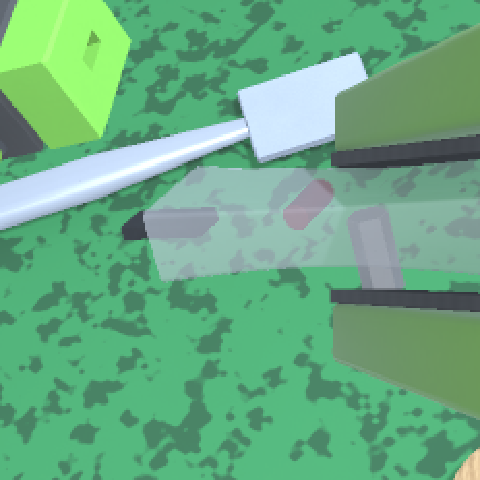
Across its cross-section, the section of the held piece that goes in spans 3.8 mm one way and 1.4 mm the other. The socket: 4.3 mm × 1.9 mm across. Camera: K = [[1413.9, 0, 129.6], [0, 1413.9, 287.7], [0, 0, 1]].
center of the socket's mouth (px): (91, 50)
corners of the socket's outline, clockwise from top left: (92, 29), (101, 41), (91, 72), (82, 59)

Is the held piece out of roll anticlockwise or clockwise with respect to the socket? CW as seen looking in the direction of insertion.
clockwise
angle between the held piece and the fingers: 31°
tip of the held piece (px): (131, 225)
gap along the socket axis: 5 mm
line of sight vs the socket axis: 59°

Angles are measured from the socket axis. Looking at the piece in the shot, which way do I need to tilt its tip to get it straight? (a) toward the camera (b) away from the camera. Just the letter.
a

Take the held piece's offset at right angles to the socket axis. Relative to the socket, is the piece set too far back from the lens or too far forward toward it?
Too far forward toward the lens, 7 mm.
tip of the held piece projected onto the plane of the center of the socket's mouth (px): (91, 232)

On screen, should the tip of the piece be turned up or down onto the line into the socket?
down
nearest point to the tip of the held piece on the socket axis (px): (131, 40)

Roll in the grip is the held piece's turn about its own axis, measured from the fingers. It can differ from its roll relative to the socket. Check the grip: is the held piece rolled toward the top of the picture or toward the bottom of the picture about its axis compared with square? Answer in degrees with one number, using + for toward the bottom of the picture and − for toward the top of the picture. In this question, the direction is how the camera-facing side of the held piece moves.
+27
